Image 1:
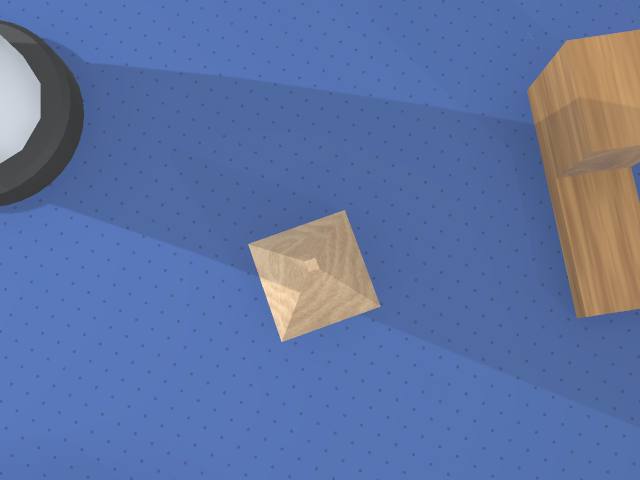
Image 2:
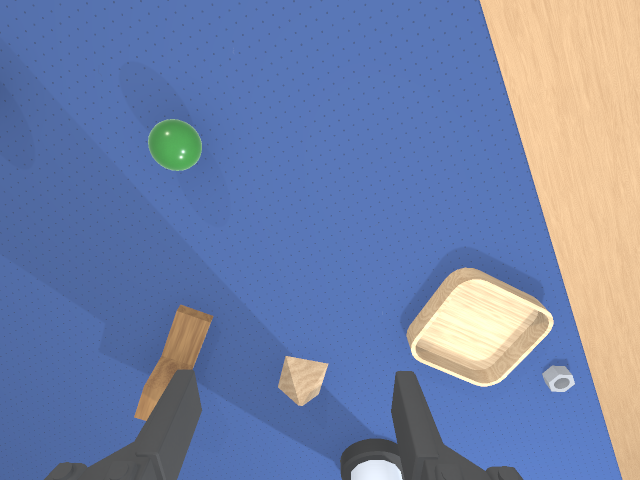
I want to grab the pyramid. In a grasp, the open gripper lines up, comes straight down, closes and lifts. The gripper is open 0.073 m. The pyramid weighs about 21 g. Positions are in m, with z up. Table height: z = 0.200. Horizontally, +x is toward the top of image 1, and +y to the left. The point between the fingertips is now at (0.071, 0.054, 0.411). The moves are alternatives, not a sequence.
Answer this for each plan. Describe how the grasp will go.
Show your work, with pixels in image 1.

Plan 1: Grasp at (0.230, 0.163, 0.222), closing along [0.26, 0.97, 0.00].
Open fingertips: (217, 302) and (378, 345)
Their height above the table: 0.022 m
Way in: clear.
The fingers overlap it by 0.002 m from their tips.
They meet a corner or a slope.
That's too steep for friction to hold.
Answer: It slips out of the fingers as they lift.

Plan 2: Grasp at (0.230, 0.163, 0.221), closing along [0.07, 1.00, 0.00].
Open fingertips: (214, 316) and (380, 327)
Their height above the table: 0.021 m
Way in: clear.
The fingers overlap it by 0.003 m from their tips.
They meet a corner or a slope.
That's too steep for friction to hold.
Answer: It slips out as the fingers close.
